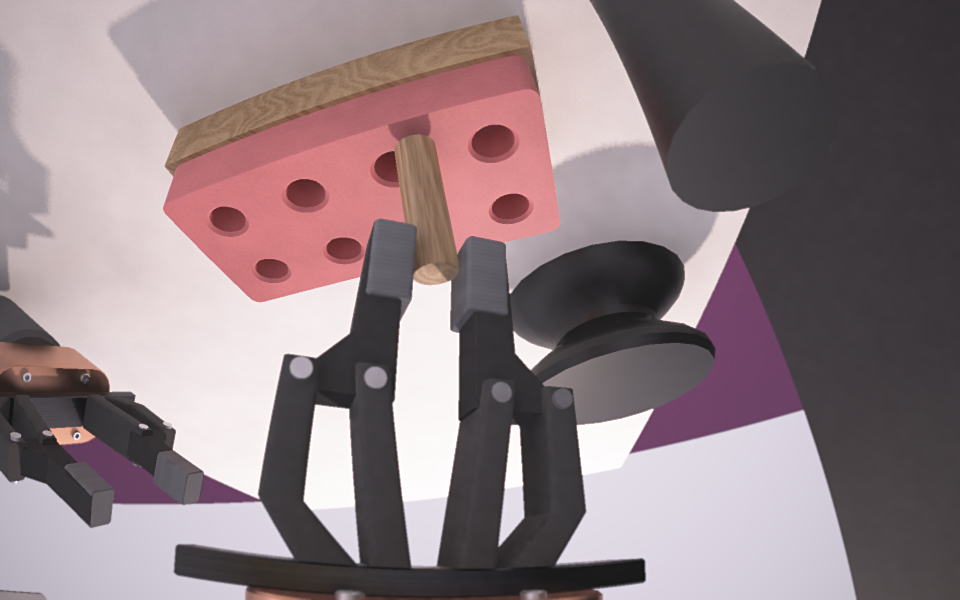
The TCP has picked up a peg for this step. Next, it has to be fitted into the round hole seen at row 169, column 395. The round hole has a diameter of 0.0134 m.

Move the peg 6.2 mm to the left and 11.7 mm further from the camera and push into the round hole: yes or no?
No. Swing the peg's rear end 5° to the left and 8° nearer to the camera, pivoting on its tip. Then make that move, and slide it straight in.
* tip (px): (415, 148)
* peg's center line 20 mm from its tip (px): (424, 203)
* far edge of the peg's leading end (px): (415, 161)
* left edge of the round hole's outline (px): (374, 170)
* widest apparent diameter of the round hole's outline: 43 px
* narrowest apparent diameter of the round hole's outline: 31 px
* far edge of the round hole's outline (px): (396, 184)
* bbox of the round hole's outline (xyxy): [374, 153, 416, 184]
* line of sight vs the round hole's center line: 43°
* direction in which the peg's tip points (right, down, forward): [-0.19, -0.89, 0.40]
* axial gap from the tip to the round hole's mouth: 4.1 mm
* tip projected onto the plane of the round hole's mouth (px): (414, 139)
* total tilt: 9°
